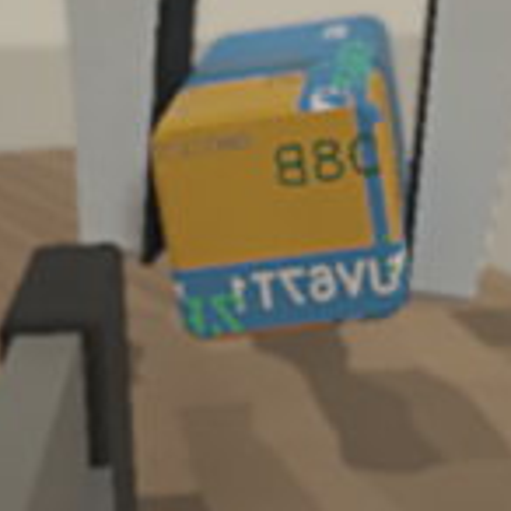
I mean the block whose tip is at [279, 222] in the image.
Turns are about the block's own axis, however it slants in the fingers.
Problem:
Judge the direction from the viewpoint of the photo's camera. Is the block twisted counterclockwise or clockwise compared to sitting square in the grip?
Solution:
Counterclockwise
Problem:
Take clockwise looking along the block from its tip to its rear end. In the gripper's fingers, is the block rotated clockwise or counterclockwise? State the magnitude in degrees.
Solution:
13.6° counterclockwise
